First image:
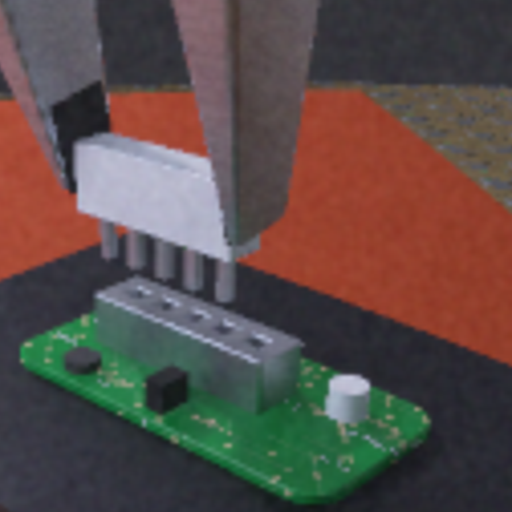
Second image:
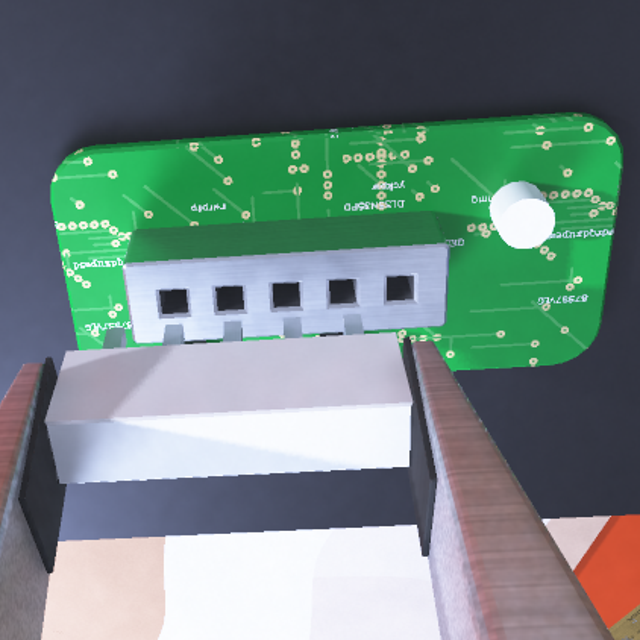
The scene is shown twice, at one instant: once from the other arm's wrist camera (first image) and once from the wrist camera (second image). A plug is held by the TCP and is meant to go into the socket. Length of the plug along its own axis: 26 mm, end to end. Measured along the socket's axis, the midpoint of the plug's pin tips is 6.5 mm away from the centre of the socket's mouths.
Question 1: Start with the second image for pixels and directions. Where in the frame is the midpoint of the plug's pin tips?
x=233, y=328

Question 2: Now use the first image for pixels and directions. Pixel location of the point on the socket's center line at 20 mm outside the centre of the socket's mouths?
x=195, y=222

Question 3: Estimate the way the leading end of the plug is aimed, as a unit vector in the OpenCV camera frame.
[0.02, 0.81, 0.58]

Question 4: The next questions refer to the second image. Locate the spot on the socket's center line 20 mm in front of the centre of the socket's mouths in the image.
x=291, y=375

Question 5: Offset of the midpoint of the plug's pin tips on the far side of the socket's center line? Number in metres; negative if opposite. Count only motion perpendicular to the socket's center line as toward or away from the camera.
0.0012

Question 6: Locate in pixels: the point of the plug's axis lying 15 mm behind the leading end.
x=231, y=391

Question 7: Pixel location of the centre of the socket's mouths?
x=286, y=296

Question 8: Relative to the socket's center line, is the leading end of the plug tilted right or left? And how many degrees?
0 degrees

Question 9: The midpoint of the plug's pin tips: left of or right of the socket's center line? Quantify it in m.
0.0074 m left

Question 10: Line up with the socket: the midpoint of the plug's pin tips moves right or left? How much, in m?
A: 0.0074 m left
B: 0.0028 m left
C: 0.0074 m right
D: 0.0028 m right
C

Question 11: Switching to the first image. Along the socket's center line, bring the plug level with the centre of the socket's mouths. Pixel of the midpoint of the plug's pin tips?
x=164, y=305

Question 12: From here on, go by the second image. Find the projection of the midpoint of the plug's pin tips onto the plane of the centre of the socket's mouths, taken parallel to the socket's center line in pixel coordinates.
x=234, y=305

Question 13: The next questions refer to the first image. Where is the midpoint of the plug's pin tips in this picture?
x=164, y=276

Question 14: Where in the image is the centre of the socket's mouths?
x=194, y=315

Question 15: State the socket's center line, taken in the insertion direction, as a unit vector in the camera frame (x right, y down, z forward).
[0.02, 0.81, 0.58]
